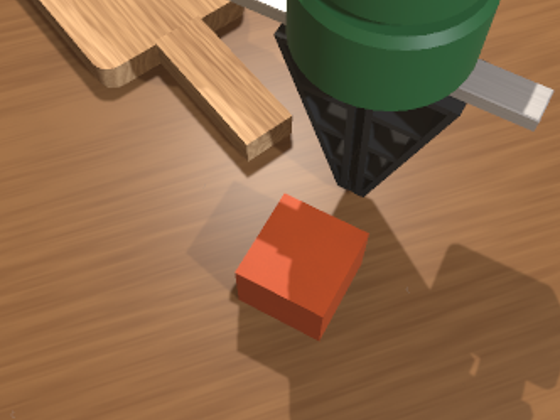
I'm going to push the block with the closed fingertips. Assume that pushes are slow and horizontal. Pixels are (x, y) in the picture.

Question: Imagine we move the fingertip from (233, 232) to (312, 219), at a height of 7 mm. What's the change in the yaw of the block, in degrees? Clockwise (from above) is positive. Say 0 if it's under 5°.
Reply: 40
